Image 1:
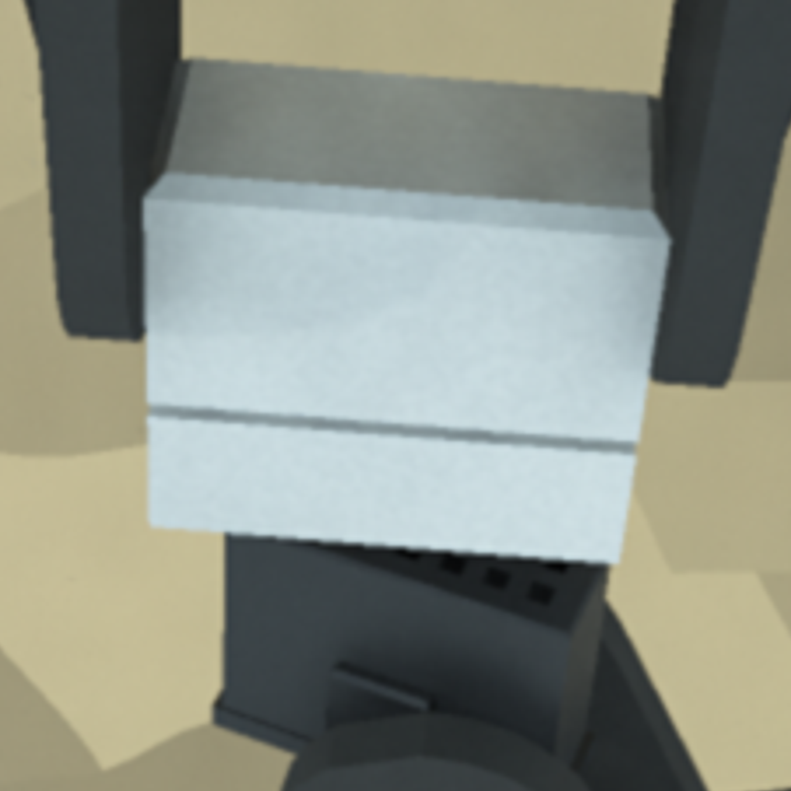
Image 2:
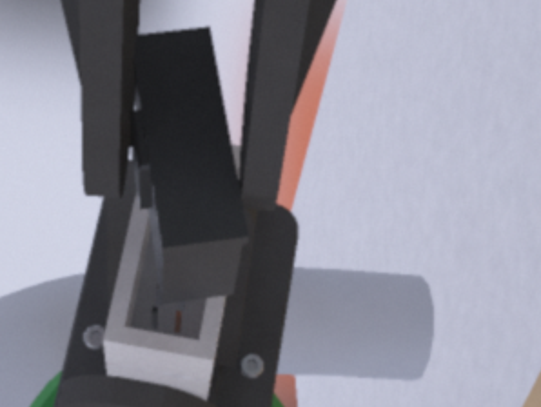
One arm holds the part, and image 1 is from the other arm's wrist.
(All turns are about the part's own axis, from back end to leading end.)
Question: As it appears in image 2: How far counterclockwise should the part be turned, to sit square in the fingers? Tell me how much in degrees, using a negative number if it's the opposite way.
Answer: -13
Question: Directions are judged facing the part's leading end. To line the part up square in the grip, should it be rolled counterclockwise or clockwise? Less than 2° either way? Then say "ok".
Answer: Counterclockwise
